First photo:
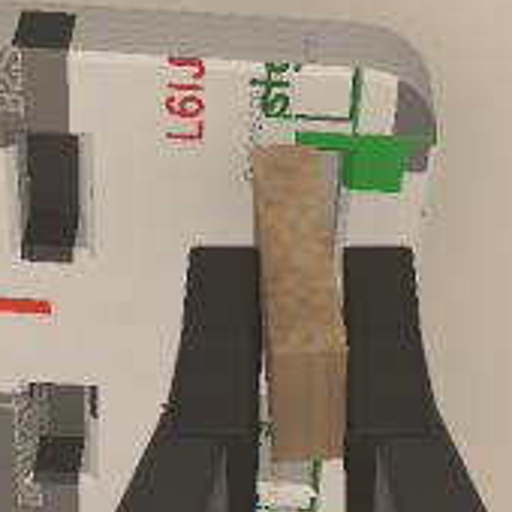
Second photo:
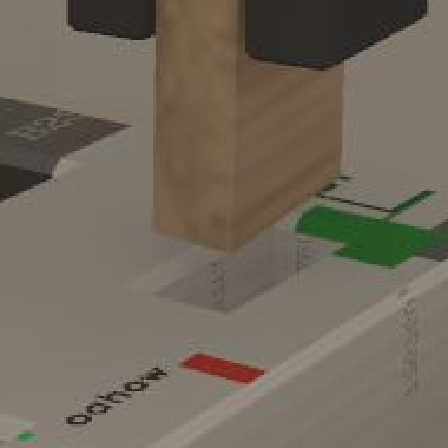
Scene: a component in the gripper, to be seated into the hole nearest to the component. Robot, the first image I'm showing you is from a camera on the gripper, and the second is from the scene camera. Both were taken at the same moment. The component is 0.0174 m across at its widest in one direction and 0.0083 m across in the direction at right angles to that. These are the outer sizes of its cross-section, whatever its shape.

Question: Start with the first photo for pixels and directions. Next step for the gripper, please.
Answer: Swing the component's rear end 4.7° to the left and 3.1° toward the viewer, pivoting on its tip. Roll it 4.0° clockwise, as seen from its rear end. Move the component 2.8 mm to the right and 4.0 mm away from the viewer. Then guide it straight in.
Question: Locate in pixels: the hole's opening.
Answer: [305, 212]
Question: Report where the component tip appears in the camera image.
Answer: [284, 199]
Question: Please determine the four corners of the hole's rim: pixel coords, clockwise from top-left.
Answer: [276, 153], [344, 157], [333, 267], [268, 264]
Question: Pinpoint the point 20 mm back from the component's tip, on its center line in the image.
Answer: [296, 299]
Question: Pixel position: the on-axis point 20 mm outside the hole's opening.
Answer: [305, 303]
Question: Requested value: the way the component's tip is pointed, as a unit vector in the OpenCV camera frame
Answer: [-0.08, -0.65, 0.75]
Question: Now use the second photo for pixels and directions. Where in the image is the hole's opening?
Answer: [249, 257]
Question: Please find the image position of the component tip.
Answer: [249, 203]
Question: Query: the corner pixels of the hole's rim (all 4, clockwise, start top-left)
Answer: [141, 284], [272, 213], [352, 231], [225, 305]
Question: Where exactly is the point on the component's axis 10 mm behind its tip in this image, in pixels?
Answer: [251, 100]
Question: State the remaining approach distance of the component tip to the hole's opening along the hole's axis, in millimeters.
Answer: 3.0 mm
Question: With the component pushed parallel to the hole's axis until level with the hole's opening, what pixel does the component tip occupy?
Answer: [249, 235]
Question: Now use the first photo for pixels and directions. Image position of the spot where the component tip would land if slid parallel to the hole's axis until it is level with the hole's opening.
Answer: [284, 186]
